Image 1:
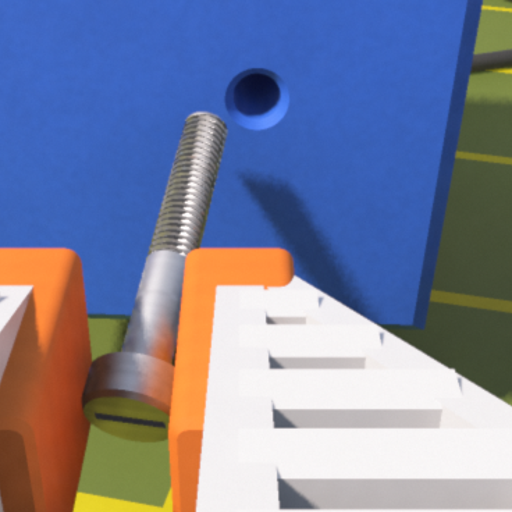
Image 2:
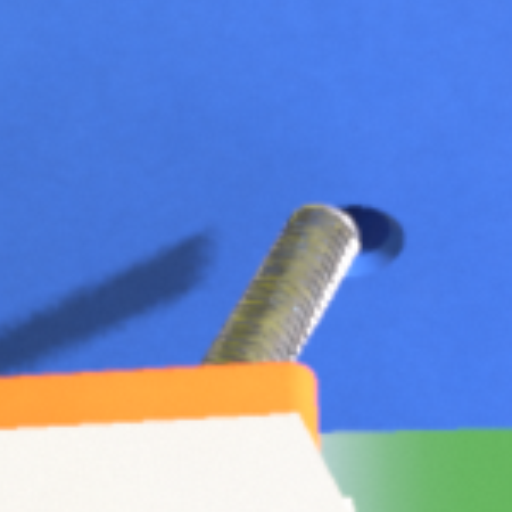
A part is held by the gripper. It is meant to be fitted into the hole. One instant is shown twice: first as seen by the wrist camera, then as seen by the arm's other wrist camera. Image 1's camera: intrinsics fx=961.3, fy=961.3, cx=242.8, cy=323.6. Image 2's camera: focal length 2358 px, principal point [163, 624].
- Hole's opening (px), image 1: [257, 99]
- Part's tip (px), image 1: [206, 126]
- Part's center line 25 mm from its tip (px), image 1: [143, 369]
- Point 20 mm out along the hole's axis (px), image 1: [260, 199]
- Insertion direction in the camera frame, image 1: [0.00, -0.56, 0.83]
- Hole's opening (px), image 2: [350, 241]
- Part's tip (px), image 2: [324, 232]
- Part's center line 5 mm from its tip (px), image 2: [288, 293]
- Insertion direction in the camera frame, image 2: [0.00, -0.86, 0.52]
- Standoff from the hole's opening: 3.1 mm
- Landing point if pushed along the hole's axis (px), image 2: [322, 186]
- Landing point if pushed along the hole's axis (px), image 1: [207, 113]
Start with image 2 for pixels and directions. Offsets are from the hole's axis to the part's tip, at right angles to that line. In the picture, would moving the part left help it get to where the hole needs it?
No
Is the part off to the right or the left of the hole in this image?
The left
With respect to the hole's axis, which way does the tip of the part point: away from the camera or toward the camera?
Away
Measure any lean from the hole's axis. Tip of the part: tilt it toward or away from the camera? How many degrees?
Toward, 11°
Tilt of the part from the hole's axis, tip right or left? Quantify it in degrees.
Right, 23 degrees
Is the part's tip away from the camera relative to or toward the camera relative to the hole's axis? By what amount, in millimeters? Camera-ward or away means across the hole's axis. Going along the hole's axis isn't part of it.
Toward, 4.5 mm
